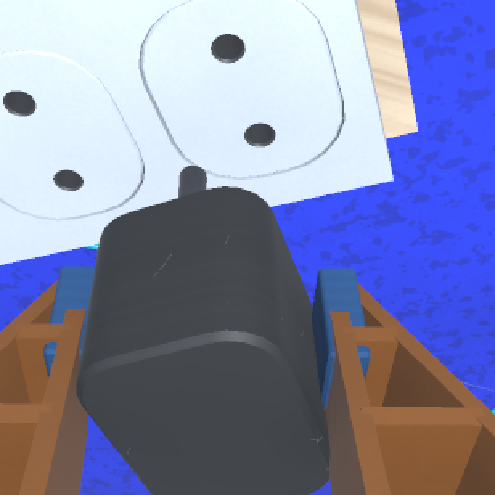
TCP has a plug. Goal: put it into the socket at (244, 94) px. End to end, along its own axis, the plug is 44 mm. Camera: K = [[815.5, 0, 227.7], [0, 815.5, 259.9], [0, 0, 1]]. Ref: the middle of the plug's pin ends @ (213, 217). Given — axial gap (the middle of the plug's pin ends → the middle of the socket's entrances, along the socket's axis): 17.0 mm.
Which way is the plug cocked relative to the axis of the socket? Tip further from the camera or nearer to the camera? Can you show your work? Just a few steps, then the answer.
If it were straight, the plug would be seen about 46° from end-on
It's seen about 40° from end-on
Its back end leans 46 - 40 = 6° nearer to the camera, so its tip points further from the camera
Answer: Further
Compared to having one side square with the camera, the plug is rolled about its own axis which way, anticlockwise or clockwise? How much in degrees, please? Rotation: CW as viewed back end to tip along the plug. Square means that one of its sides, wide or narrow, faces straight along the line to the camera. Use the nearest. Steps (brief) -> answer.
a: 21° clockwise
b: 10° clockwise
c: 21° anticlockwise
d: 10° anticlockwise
Across its tip, its midline runs from (202, 220) to (225, 214)
Square to the camera, that would run from (201, 217) to (226, 217)
So it's rolled about 21° anticlockwise
Answer: c
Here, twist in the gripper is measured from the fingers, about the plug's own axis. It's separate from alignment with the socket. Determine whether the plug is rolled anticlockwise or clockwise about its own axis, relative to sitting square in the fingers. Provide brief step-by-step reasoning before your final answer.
Across its tip, its midline runs from (202, 220) to (225, 214)
Square in the fingers, that would run from (201, 217) to (226, 217)
So it's rolled about 21° anticlockwise
Answer: Anticlockwise
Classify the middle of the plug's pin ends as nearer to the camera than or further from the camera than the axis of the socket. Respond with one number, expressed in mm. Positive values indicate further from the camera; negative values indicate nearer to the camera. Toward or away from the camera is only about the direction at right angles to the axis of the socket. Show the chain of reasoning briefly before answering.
Tip at (213, 217), socket at (244, 94)
Gap along the axis ≈ 17.0 mm
Pushed straight in, it lands at (215, 149)
Its miss has a component of 55.5 px further from the camera
Scale that way ≈ 4.45 px/mm
Offset = 55.5 / 4.45 = 12.5 mm
Answer: 12.5
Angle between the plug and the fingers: 0°
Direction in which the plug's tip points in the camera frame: [-0.01, -0.68, 0.74]
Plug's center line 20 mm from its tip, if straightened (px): (212, 313)
